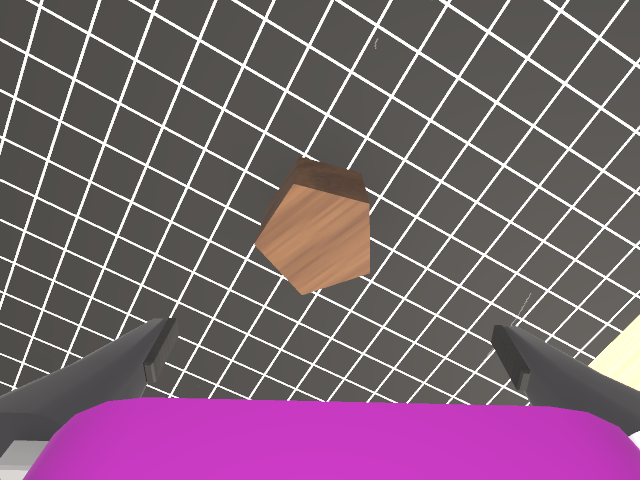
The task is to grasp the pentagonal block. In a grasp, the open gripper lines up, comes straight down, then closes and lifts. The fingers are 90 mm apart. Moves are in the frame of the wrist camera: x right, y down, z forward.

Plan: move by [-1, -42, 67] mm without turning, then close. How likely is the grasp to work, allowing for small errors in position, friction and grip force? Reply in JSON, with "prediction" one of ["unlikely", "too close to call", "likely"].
{"prediction": "likely"}
